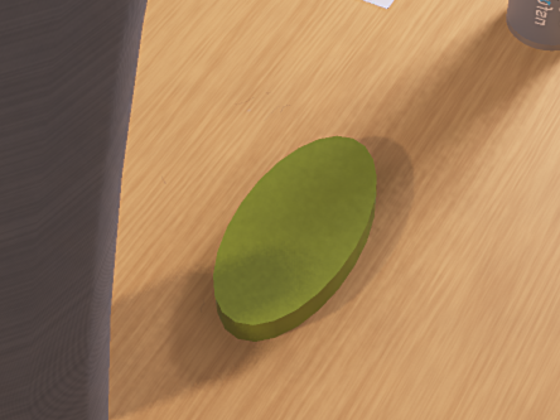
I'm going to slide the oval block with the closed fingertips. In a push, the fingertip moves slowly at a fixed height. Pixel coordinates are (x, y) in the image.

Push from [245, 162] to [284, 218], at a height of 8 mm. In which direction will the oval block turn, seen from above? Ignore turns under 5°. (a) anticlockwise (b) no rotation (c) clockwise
b
